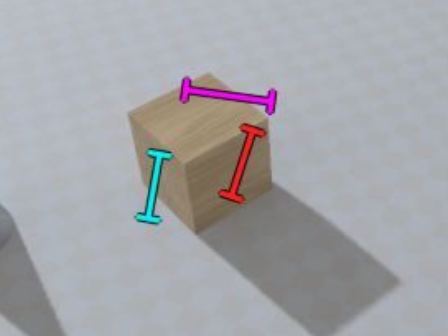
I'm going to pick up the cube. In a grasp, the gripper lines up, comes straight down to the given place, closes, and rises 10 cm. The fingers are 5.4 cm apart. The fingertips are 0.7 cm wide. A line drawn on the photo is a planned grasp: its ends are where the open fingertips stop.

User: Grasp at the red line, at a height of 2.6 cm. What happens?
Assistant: It slips out as the fingers close.
